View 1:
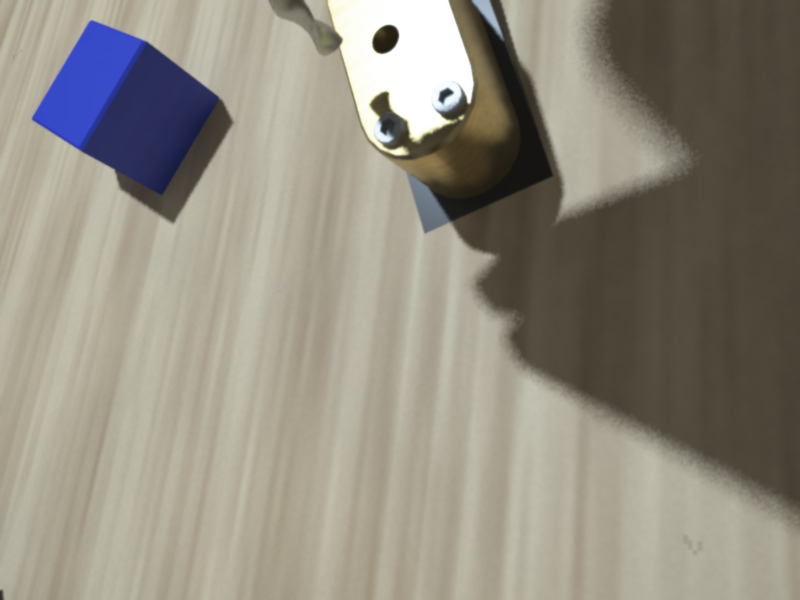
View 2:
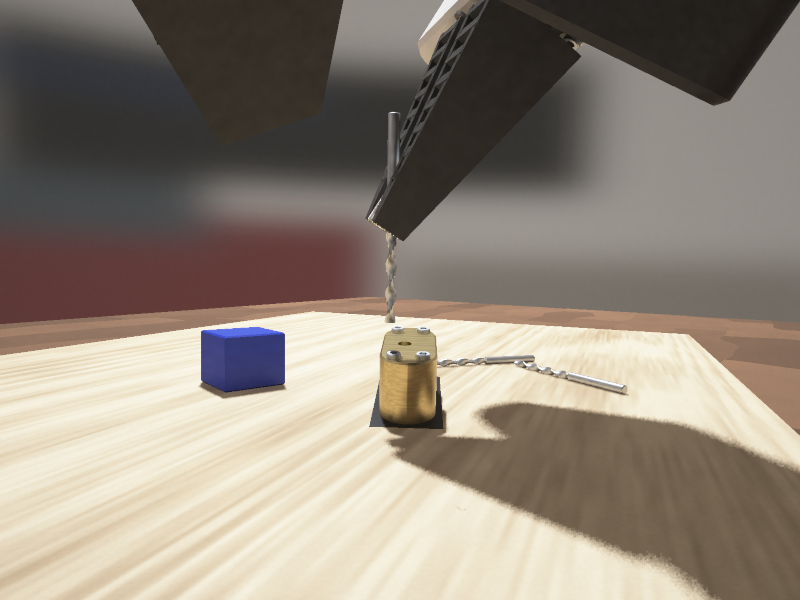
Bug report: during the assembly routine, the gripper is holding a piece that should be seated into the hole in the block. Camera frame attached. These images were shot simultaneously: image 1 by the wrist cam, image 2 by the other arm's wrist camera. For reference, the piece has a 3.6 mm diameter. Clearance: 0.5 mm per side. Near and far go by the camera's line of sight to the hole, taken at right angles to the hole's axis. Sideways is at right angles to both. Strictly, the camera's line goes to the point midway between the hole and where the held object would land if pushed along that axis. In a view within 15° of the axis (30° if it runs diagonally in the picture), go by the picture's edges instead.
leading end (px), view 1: (332, 46)
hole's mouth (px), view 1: (385, 39)
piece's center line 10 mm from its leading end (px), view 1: (286, 3)
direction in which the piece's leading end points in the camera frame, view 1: [0.45, 0.18, 0.87]
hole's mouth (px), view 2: (404, 343)
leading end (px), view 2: (390, 322)
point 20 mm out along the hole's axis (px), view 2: (405, 283)
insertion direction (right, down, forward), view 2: [-0.02, 0.97, 0.25]
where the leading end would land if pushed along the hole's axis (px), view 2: (389, 346)
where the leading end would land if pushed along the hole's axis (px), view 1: (362, 73)
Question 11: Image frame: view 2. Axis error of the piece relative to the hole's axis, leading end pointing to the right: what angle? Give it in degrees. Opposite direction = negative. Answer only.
-1
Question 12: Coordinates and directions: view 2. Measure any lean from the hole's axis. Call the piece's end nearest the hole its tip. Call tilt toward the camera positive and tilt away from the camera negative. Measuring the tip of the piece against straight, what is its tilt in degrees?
+2°
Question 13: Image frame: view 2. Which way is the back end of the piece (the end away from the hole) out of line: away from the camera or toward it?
Away from the camera
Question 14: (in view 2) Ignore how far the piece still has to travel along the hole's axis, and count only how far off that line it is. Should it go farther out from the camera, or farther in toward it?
Farther out from the camera, 2.8 mm.
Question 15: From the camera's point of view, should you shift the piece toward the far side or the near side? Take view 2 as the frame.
The far side
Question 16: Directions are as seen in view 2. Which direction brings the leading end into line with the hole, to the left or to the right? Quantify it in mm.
4.8 mm right
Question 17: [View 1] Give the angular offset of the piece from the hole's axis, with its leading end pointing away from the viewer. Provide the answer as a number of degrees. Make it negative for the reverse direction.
-2
